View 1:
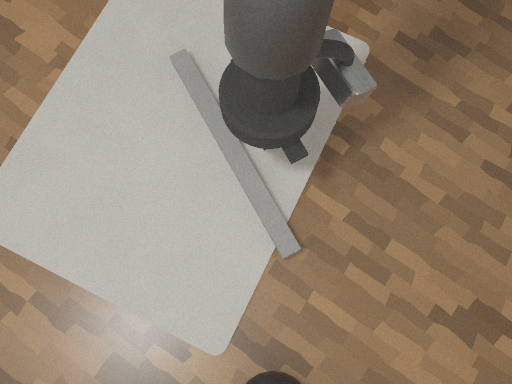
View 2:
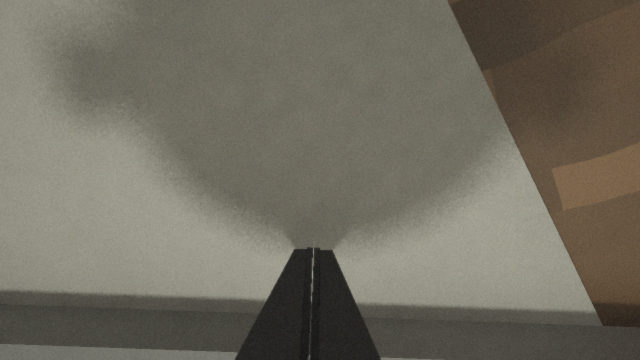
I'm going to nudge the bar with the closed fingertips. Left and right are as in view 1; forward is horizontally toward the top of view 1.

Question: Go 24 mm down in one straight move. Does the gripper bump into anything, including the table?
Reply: Yes
